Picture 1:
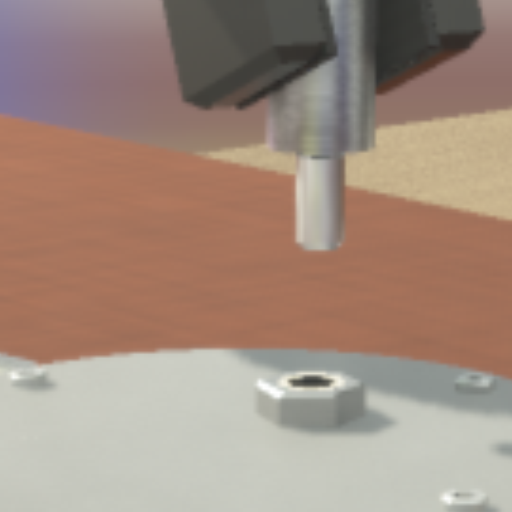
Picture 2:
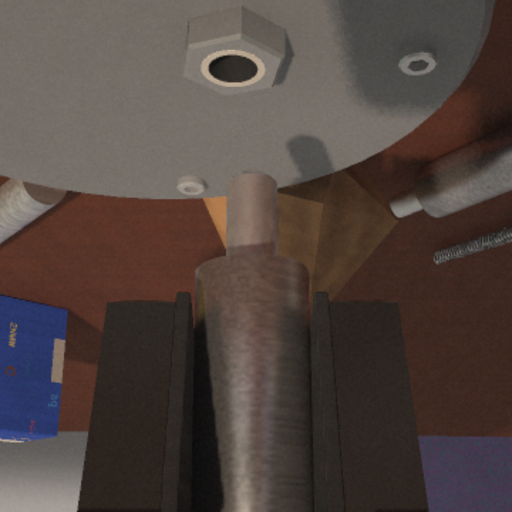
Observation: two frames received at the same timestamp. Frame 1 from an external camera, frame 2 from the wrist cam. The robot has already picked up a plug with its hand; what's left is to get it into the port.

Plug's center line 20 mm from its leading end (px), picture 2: x=252, y=357
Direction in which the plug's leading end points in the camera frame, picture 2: [0.00, -0.96, 0.27]
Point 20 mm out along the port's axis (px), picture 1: x=311, y=204
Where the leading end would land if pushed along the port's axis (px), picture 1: x=319, y=375
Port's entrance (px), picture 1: x=311, y=382
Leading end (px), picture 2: x=252, y=178
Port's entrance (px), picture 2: x=233, y=69
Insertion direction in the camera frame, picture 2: [0.02, -0.97, 0.25]

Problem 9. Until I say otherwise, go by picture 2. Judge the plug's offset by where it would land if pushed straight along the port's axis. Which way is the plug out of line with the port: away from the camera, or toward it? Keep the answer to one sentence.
It is out of line toward the camera.

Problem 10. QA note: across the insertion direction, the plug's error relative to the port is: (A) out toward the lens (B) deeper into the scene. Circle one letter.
A
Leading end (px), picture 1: x=320, y=248
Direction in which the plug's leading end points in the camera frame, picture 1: [0.01, 0.91, 0.41]
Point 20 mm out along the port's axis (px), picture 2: x=228, y=231
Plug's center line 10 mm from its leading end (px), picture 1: x=320, y=156
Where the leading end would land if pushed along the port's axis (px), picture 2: x=254, y=59

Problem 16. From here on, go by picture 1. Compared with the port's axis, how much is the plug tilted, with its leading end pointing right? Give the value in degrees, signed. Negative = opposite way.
-0.4
